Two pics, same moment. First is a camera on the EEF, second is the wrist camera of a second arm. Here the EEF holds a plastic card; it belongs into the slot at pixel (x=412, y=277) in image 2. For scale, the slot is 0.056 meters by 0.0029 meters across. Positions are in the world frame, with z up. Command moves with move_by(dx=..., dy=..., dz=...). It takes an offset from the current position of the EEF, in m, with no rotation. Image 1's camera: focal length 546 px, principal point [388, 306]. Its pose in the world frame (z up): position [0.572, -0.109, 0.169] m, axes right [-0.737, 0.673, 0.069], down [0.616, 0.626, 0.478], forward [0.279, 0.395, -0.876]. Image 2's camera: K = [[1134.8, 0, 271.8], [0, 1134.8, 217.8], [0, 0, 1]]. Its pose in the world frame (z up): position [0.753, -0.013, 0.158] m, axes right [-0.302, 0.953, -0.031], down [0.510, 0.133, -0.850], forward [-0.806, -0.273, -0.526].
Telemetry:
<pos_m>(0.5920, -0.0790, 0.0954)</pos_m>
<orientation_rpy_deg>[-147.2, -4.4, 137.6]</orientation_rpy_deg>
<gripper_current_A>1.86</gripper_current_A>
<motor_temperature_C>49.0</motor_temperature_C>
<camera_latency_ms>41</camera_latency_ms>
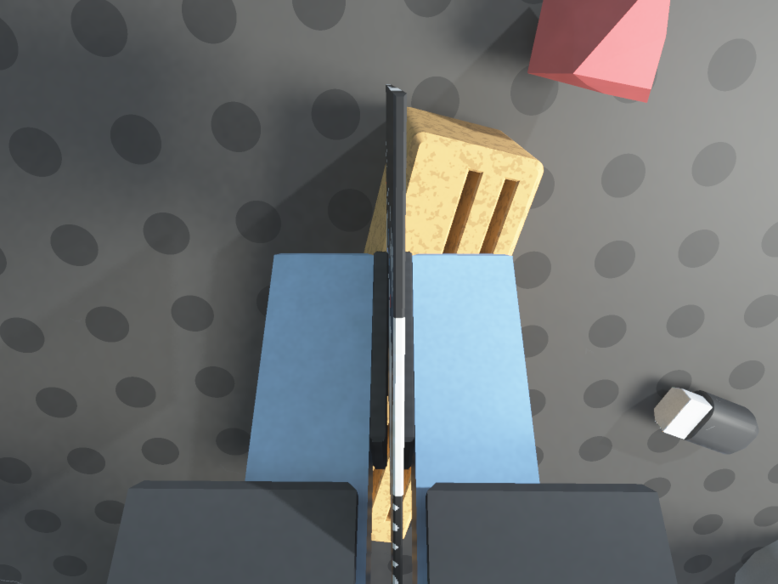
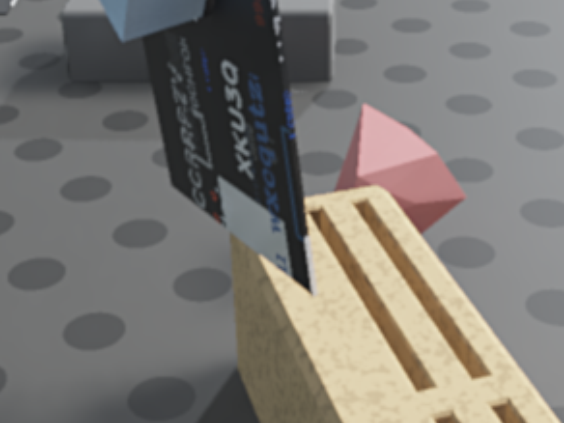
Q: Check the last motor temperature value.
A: 49.0 C
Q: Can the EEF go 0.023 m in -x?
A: move_by(dx=-0.0230, dy=0.0000, dz=0.0000)
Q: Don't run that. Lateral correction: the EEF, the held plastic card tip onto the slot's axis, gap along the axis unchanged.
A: move_by(dx=-0.0019, dy=0.0315, dz=0.0000)
